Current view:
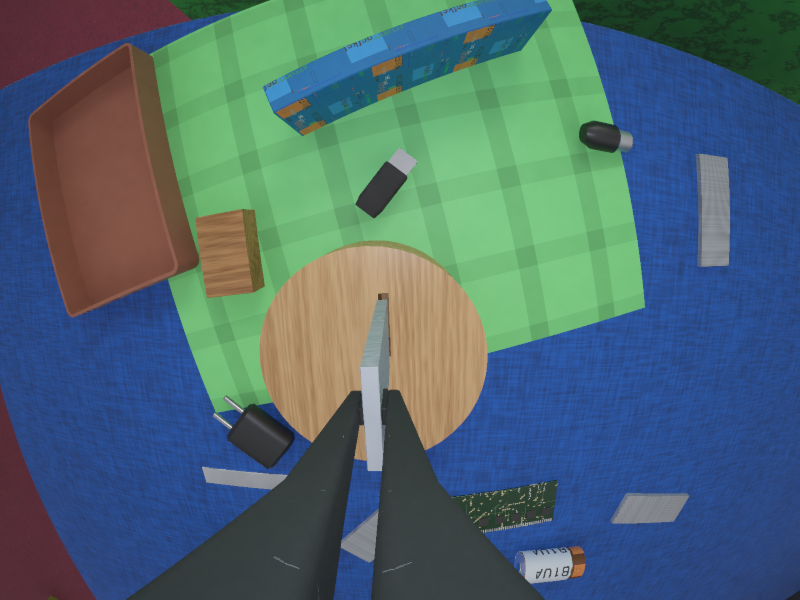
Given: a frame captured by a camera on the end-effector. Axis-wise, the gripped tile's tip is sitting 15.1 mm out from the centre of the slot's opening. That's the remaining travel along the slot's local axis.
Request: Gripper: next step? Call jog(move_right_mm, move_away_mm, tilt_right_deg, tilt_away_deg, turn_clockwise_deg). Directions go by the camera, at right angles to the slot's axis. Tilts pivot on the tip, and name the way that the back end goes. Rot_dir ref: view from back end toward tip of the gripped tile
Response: jog(0.0, 0.0, 0, 0, 0)
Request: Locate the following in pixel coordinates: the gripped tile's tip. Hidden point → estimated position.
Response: (383, 333)
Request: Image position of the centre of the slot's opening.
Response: (384, 325)
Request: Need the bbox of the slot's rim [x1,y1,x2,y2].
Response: [377, 293, 390, 356]
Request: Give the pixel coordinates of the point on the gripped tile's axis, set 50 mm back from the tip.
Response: (378, 371)
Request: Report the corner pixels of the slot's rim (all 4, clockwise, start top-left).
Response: (377, 293), (388, 293), (390, 356), (380, 356)
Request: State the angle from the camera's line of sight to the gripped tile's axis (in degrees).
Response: 16.8°
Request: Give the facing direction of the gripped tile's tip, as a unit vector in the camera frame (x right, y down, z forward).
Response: [0.00, -0.20, 0.98]
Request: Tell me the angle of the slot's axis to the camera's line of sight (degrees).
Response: 15.7°
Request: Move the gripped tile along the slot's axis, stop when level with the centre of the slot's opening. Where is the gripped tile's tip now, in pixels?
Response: (384, 325)
